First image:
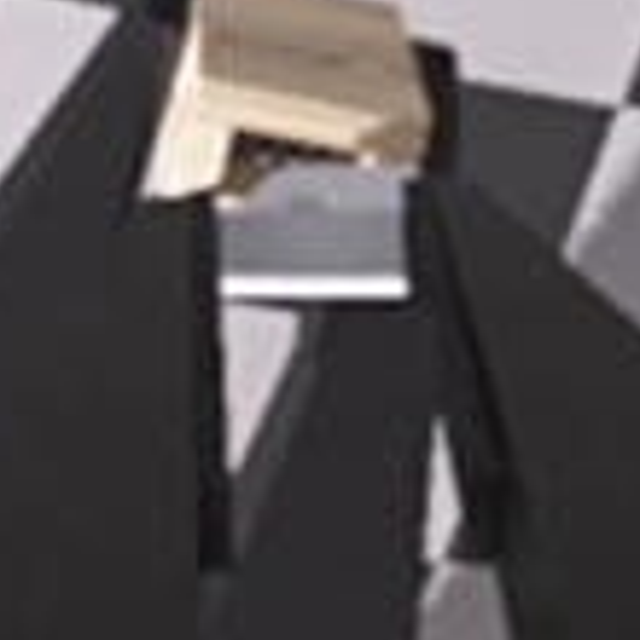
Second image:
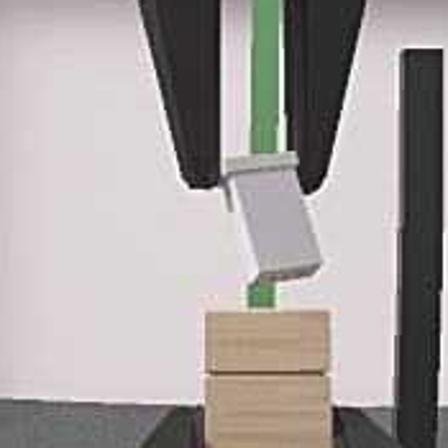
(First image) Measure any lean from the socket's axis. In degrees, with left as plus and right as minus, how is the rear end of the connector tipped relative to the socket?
+9°
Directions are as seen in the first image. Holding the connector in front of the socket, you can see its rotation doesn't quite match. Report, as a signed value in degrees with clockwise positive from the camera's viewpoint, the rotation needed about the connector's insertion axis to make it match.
+16 degrees
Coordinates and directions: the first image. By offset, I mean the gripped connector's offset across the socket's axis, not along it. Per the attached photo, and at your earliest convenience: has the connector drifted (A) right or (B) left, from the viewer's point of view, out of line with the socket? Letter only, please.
A
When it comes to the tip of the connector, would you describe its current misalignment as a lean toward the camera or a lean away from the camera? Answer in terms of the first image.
Away
